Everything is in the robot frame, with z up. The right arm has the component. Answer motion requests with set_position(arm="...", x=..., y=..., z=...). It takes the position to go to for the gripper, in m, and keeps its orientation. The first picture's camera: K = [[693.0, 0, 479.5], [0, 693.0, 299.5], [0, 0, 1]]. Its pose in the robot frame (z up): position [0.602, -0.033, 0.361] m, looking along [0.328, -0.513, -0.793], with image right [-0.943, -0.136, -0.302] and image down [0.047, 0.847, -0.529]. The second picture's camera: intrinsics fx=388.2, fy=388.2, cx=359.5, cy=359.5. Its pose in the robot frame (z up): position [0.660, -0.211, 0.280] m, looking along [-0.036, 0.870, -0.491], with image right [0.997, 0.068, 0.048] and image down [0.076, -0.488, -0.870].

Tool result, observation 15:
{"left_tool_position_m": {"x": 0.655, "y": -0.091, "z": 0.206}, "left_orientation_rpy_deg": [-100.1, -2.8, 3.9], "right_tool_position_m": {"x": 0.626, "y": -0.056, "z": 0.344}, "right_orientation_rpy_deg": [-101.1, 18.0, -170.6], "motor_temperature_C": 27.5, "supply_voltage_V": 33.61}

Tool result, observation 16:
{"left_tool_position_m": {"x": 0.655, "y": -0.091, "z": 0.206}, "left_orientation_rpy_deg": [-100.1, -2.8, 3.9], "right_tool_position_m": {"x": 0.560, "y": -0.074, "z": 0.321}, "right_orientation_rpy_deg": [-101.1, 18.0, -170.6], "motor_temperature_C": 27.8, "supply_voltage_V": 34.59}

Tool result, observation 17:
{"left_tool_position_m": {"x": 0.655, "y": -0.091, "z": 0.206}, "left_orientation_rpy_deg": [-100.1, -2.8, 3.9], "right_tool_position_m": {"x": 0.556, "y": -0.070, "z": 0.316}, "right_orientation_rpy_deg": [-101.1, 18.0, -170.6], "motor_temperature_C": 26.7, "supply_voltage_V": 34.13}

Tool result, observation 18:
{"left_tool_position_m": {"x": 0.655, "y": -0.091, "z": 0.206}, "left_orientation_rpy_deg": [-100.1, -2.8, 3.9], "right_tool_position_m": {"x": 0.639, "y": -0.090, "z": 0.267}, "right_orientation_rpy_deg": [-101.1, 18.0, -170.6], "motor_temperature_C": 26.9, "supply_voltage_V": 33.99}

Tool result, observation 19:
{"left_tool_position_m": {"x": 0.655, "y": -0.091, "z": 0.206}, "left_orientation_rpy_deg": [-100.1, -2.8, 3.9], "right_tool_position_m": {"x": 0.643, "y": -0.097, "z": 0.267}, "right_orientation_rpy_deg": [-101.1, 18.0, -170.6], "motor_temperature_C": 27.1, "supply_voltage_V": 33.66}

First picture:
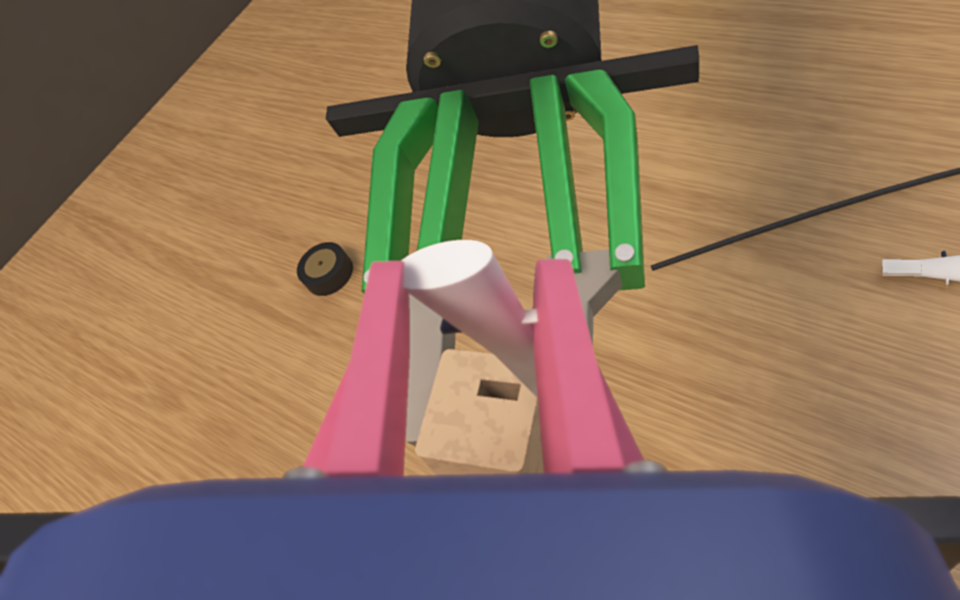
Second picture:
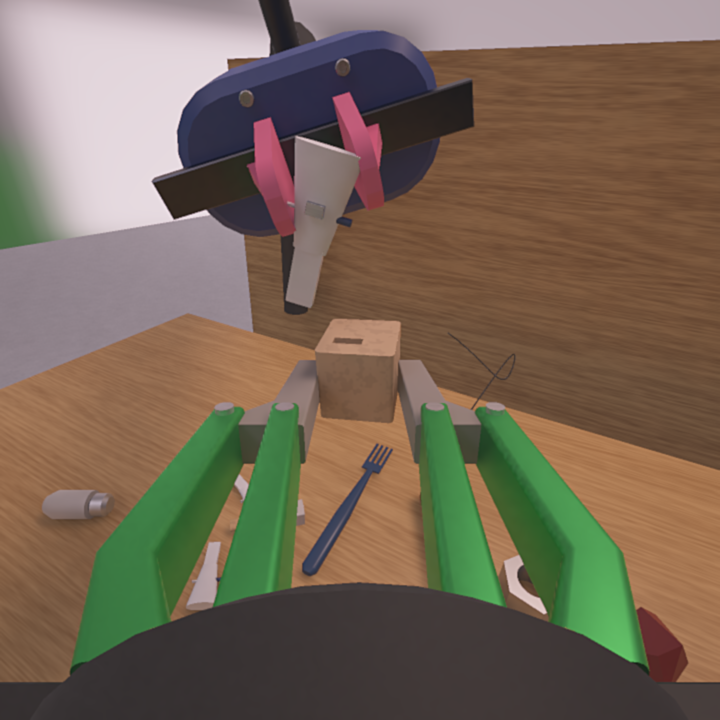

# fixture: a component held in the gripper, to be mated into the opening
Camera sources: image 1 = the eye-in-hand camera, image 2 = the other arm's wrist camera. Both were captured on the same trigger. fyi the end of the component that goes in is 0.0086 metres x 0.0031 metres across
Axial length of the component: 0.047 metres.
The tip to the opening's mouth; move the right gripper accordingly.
set_position(arm="right", x=0.660, y=-0.103, z=0.257)
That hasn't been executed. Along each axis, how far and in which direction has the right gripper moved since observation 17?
{"x": 0.087, "y": -0.027, "z": -0.049}
